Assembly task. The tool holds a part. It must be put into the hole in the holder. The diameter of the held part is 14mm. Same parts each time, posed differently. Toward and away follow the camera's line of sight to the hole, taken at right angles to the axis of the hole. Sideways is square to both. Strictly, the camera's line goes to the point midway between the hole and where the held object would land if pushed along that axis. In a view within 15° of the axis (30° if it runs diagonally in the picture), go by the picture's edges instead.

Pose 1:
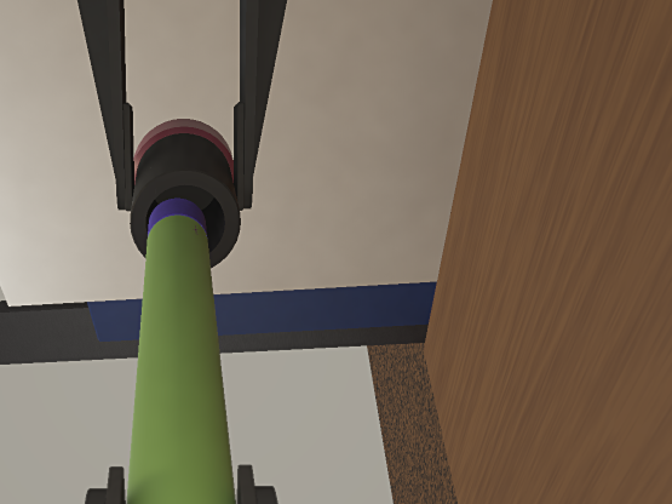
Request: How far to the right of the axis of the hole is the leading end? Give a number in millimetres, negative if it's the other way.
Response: -2.0

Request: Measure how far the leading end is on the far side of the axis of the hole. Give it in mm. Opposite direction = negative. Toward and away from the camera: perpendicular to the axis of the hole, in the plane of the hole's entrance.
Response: -0.5
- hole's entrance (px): (185, 223)
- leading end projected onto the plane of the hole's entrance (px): (177, 222)

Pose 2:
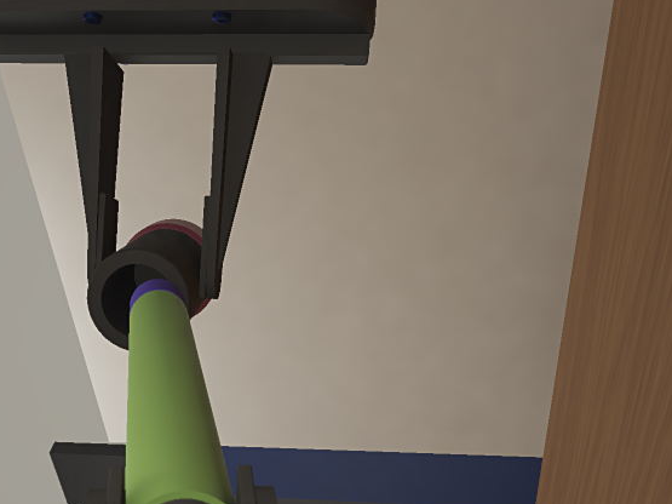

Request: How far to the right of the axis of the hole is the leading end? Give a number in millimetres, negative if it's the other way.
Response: 5.5

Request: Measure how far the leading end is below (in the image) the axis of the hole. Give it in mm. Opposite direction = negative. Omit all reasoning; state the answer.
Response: 0.3
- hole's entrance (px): (137, 301)
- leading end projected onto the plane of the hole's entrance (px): (158, 303)

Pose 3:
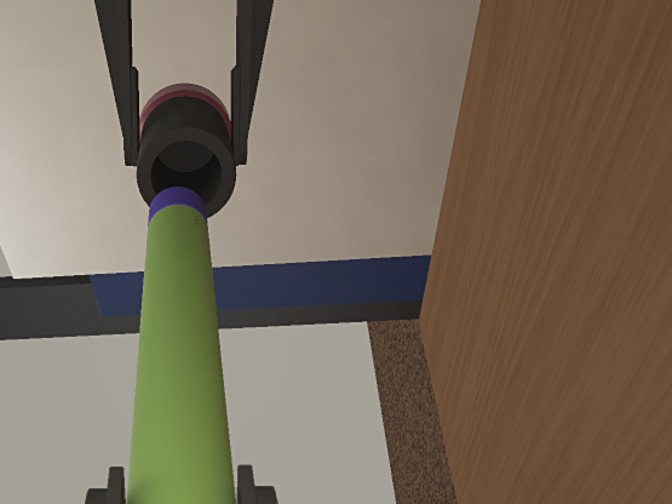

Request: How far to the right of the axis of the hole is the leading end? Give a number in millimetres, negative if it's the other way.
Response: -2.4

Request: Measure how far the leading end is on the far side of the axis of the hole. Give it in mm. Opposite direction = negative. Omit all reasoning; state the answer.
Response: 0.2
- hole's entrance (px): (186, 176)
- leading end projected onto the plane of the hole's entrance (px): (177, 177)

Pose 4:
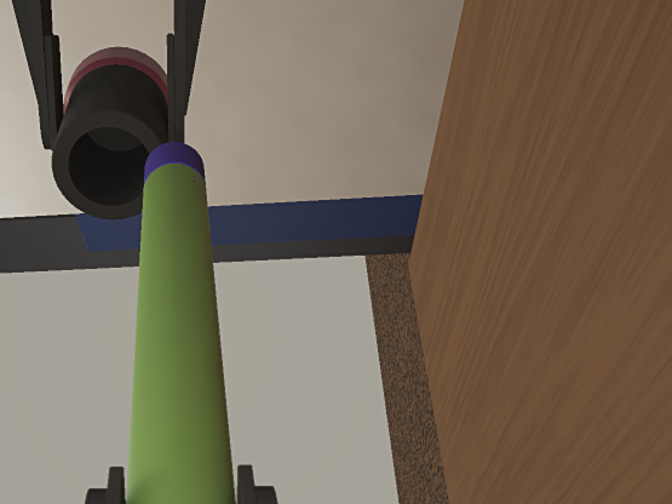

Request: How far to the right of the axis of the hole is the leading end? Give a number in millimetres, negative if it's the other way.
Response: 15.1
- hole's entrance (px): (109, 167)
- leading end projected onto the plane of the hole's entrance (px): (174, 168)

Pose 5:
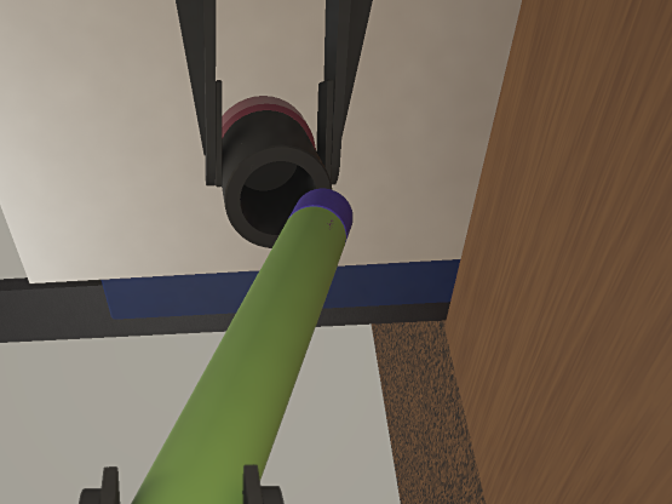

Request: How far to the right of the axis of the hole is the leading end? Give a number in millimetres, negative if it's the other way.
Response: 8.7
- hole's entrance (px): (278, 198)
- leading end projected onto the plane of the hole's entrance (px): (314, 194)

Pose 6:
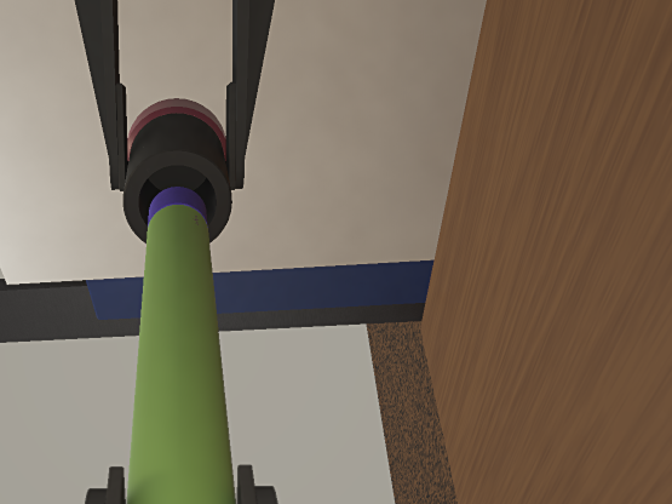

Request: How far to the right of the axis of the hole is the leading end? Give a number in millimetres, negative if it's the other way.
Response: 0.0

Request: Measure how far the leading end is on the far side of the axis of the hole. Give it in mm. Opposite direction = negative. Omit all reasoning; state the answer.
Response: 0.0
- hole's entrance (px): (177, 203)
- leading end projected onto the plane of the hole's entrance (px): (177, 203)

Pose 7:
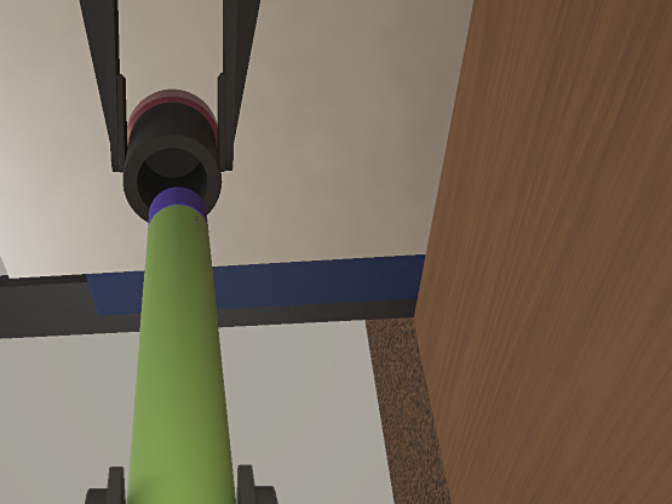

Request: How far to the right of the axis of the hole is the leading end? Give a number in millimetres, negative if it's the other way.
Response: 1.4

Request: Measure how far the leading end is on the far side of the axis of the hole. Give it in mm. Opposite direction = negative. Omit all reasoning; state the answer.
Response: -2.0
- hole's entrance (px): (172, 182)
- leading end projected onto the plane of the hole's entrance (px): (177, 175)

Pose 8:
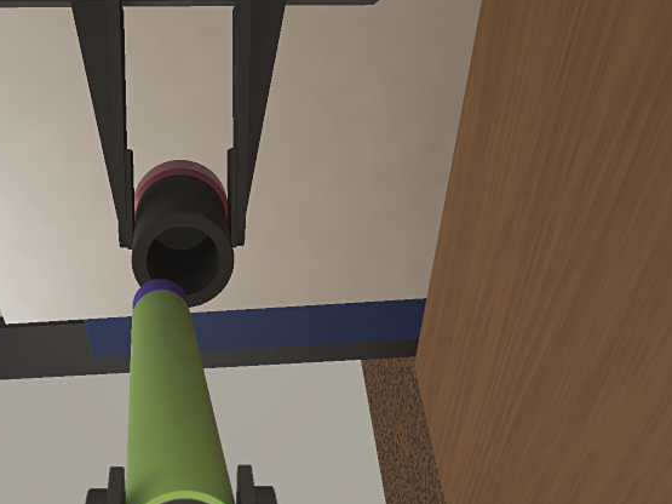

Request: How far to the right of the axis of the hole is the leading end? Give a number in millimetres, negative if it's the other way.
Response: -6.1

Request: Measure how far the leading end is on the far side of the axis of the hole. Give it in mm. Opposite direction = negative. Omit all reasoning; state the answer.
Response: 6.4
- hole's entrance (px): (183, 261)
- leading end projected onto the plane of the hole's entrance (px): (160, 284)
